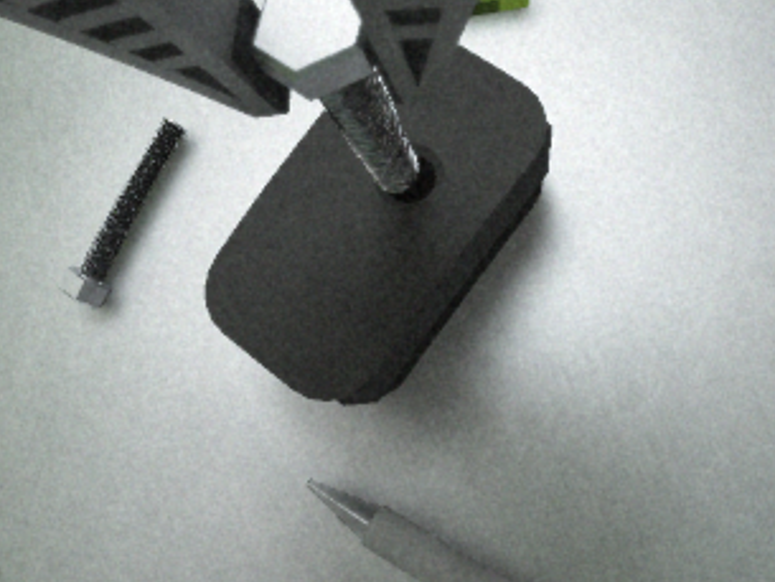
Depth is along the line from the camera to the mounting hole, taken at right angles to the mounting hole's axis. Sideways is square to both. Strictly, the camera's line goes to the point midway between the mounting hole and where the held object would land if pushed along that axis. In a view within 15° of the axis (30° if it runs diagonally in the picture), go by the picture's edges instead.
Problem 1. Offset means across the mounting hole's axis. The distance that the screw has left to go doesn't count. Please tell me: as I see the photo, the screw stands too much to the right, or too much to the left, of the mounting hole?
Too much to the left
